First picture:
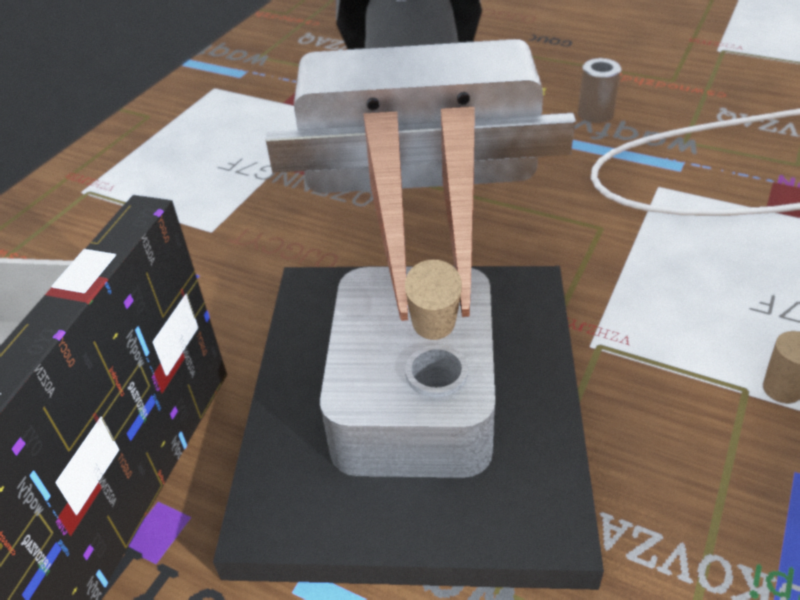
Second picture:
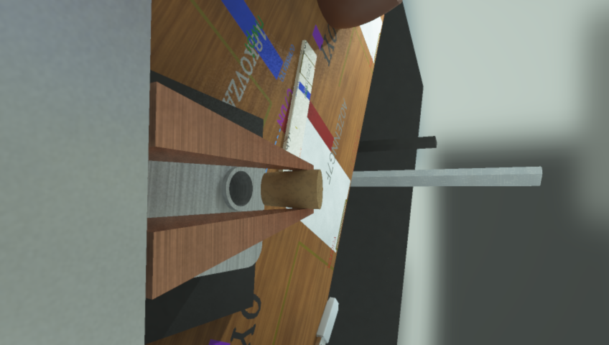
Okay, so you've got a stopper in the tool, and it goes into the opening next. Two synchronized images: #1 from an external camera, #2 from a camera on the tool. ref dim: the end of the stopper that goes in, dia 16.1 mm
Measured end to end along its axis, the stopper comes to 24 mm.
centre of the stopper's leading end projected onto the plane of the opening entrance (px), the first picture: (434, 357)

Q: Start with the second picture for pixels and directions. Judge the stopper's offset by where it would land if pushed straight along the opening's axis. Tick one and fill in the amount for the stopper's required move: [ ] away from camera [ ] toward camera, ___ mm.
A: Away from camera, 5.1 mm
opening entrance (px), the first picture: (436, 368)
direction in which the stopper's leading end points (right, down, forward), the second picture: [-0.98, 0.01, 0.18]
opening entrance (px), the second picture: (241, 188)
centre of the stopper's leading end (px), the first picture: (433, 319)
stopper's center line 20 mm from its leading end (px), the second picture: (310, 189)
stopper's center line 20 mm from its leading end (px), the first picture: (433, 290)
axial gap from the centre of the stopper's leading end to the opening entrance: 18.1 mm
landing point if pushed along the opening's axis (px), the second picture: (234, 189)
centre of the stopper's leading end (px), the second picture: (265, 189)

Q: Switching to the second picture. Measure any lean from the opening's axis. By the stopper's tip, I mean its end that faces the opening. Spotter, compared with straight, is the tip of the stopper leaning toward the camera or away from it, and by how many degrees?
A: Toward the camera, 18°

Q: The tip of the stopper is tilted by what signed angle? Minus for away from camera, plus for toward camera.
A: +18°

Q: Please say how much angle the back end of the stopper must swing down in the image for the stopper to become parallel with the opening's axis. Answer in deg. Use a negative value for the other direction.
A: 0
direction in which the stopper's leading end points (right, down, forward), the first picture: [0.04, 0.47, 0.88]
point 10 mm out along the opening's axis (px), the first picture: (435, 348)
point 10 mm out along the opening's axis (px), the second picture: (258, 188)
